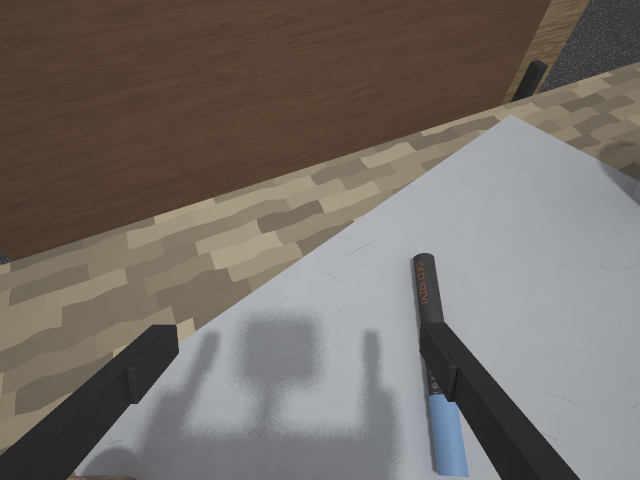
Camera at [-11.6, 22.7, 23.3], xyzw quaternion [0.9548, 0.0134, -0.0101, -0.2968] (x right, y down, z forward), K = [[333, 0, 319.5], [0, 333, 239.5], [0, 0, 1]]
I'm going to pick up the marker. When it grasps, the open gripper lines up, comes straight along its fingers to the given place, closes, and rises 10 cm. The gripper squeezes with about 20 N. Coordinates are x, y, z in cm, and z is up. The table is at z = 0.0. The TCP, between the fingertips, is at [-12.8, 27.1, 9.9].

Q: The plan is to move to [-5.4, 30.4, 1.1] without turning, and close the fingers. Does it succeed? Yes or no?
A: Yes

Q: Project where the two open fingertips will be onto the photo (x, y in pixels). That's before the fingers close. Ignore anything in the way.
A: [346, 335] and [491, 333]

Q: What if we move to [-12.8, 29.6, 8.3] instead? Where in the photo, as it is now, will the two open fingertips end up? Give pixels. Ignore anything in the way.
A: [204, 297] and [404, 295]

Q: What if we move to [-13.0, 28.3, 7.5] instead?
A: [197, 330] and [399, 328]

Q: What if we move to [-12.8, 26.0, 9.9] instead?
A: [171, 364] and [423, 362]
